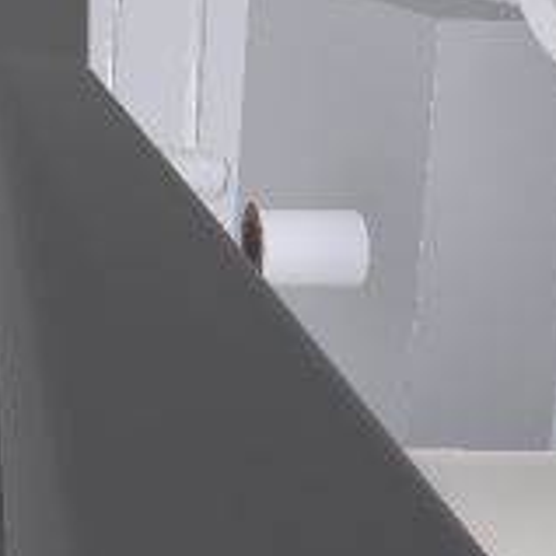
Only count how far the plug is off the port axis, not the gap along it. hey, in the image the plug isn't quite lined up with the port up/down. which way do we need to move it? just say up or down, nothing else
down
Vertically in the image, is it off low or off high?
High
